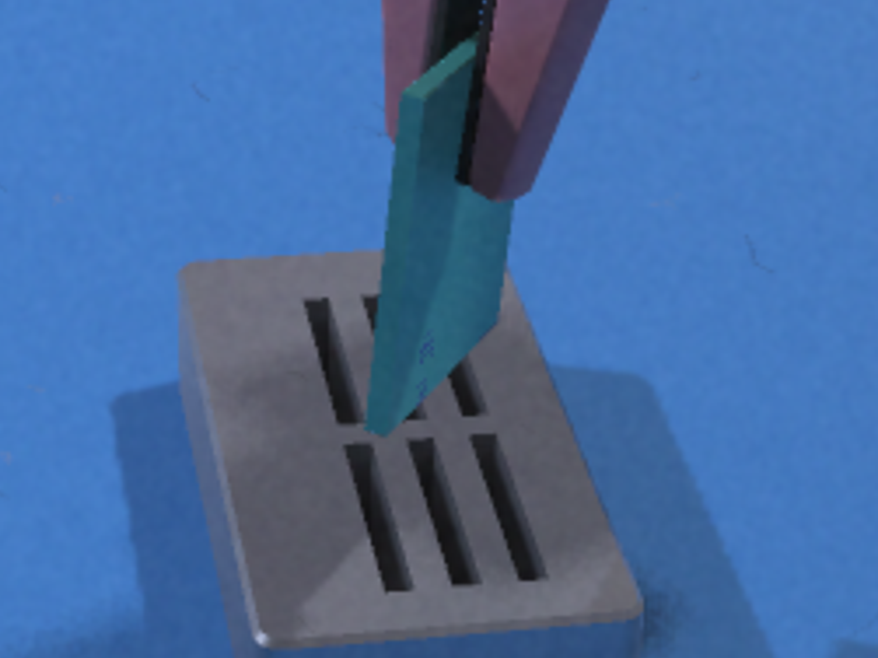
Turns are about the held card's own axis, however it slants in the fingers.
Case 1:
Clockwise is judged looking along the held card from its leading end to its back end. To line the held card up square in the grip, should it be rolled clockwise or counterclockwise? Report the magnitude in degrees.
Counterclockwise, 25.4 degrees
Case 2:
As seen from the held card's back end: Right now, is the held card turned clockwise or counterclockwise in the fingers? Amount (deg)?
Counterclockwise, 25.4 degrees
